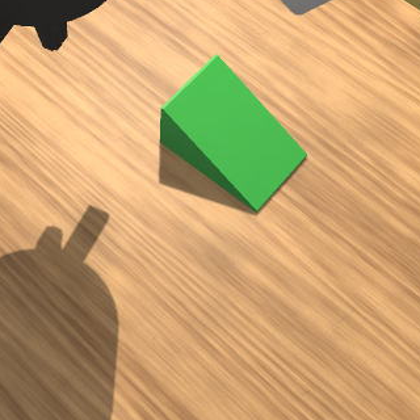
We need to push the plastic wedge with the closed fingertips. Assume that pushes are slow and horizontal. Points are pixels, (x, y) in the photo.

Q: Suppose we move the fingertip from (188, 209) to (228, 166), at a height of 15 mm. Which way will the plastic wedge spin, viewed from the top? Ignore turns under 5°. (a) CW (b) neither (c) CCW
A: c
